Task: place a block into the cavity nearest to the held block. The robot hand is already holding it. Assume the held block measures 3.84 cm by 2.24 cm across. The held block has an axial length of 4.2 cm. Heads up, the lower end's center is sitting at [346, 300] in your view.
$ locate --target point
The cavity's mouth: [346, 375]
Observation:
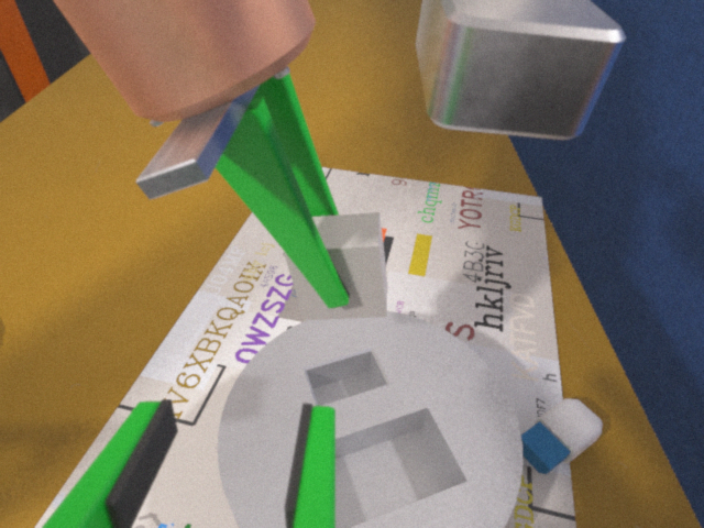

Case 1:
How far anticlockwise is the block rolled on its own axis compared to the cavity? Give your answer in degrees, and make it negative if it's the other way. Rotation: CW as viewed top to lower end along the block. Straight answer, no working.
-24
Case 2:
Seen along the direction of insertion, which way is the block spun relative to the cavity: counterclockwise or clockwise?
It's spun clockwise.
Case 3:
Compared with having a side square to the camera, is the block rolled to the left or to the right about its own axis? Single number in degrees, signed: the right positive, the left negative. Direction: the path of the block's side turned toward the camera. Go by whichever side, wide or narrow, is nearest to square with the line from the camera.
-12
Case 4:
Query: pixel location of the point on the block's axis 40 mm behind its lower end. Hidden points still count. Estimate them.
[333, 235]
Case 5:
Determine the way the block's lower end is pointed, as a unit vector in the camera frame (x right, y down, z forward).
[0.13, 0.74, 0.66]
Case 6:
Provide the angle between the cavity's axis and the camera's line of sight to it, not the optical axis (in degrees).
34 deg
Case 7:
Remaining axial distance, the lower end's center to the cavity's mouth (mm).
60.7 mm
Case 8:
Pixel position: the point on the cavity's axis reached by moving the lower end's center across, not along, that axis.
[346, 301]
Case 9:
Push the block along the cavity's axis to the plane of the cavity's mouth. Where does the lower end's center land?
[346, 375]
